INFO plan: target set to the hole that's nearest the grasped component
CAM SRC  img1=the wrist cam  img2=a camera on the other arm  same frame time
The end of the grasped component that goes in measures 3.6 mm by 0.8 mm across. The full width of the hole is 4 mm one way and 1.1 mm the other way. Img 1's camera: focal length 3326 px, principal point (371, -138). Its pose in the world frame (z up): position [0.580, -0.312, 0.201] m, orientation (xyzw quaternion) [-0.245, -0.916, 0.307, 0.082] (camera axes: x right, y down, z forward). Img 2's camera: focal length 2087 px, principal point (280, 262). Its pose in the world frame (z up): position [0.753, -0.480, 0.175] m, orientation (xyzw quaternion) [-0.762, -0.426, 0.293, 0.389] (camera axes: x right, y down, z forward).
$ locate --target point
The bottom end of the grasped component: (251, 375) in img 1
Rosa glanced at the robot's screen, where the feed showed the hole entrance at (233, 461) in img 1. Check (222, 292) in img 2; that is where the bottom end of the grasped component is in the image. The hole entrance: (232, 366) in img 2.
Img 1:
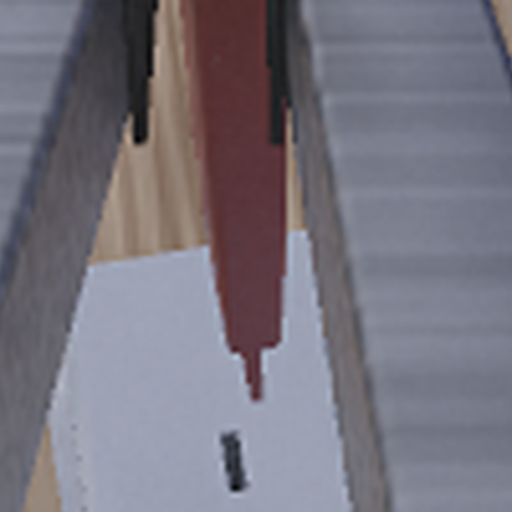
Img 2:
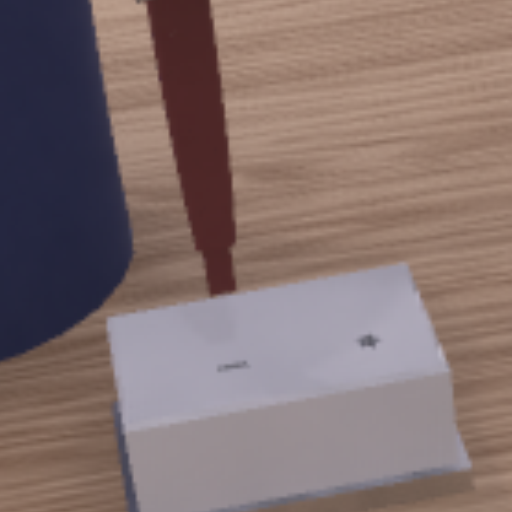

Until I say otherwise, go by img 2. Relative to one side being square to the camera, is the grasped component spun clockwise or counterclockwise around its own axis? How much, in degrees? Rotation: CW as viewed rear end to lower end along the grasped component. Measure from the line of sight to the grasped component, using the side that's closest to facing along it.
Hard to tell from this view: somewhere between 20° clockwise and 36° counterclockwise. I'd look again from closer, or from another side.
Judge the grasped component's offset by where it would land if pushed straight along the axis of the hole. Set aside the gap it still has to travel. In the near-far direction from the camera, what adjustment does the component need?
Move it nearer the camera.
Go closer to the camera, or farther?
Closer.
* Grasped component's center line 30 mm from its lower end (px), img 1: (234, 90)
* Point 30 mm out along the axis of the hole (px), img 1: (215, 201)
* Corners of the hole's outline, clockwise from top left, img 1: (219, 433), (237, 430), (248, 489), (229, 492)
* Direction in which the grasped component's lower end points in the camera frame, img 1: [0.00, 0.60, 0.80]
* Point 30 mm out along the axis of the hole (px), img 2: (201, 169)
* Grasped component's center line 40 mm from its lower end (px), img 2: (179, 12)
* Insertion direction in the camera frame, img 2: [0.11, 0.84, 0.53]
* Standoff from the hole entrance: 11 mm
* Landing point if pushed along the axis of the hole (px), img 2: (233, 360)
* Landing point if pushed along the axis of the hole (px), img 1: (257, 461)
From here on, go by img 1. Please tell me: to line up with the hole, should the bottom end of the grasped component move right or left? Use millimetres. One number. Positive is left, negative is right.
1
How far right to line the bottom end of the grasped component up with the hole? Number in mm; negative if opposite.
-1
